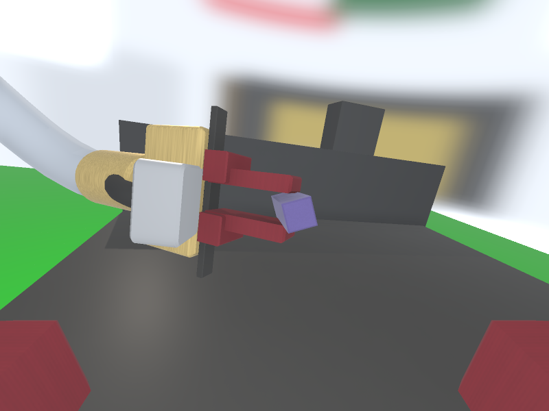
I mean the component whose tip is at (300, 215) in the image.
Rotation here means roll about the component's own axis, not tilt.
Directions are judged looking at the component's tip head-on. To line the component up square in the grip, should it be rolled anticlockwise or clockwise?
Clockwise
